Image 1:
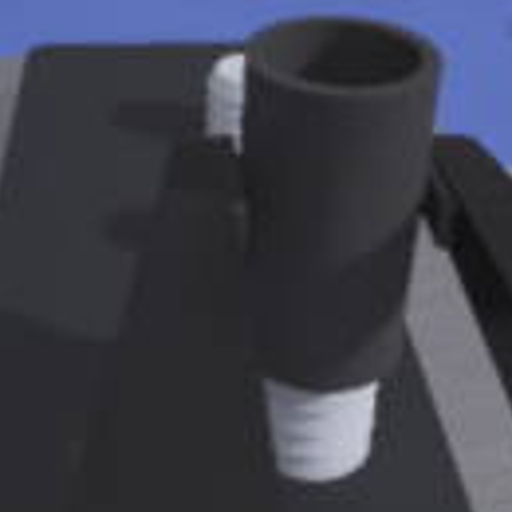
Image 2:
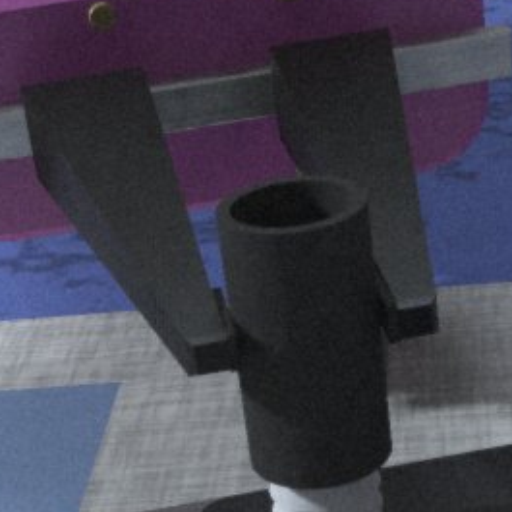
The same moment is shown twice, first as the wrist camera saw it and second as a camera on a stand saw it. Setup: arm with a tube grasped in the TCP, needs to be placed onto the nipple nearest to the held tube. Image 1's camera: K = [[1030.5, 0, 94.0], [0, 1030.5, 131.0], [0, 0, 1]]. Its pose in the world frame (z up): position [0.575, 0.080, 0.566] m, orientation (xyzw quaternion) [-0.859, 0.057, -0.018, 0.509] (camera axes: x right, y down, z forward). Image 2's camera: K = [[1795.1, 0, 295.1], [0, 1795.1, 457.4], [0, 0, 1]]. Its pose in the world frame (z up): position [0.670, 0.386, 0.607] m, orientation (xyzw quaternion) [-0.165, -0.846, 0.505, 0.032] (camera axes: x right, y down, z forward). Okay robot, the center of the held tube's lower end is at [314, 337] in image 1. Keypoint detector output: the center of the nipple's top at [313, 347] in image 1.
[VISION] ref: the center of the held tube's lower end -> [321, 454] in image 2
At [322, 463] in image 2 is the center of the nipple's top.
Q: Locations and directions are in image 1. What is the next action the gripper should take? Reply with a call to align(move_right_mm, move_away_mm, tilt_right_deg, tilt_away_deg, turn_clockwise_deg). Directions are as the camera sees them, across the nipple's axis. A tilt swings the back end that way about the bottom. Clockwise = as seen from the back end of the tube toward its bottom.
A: align(0.0, 0.0, 0, 0, 0)
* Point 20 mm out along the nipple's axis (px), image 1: [326, 208]
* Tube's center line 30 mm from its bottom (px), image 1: [335, 118]
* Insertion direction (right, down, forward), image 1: [0.03, 0.88, 0.48]
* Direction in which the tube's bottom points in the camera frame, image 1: [0.03, 0.88, 0.48]
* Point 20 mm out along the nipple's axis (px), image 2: [307, 336]
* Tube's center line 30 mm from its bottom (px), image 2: [297, 257]
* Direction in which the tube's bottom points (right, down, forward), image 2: [0.11, 0.87, 0.49]
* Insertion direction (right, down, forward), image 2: [0.11, 0.87, 0.49]
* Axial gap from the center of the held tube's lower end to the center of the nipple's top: 1.6 mm
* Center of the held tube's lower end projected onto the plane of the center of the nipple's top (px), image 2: [322, 463]
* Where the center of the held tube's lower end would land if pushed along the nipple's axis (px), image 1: [313, 347]
